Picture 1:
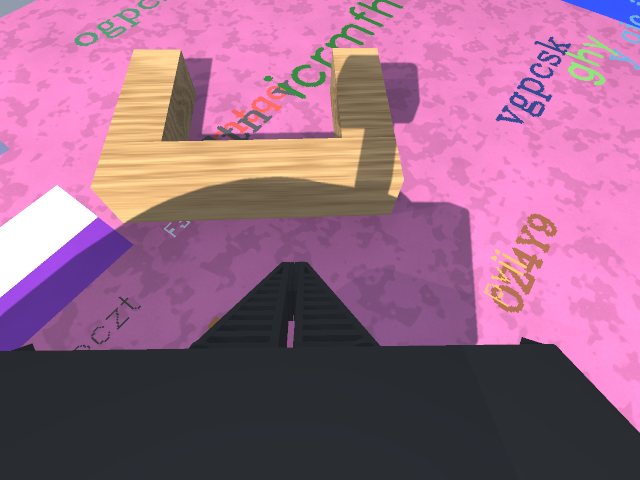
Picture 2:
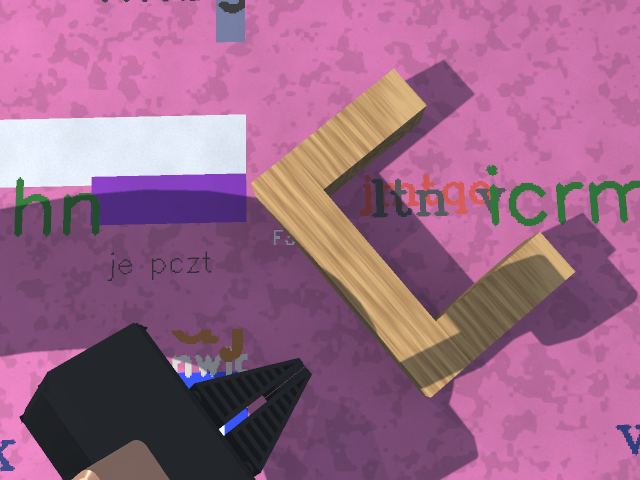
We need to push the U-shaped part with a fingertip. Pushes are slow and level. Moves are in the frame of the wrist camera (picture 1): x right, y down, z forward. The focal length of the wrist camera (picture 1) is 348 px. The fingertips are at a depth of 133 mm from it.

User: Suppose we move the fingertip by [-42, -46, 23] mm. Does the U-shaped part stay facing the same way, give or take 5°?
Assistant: No.
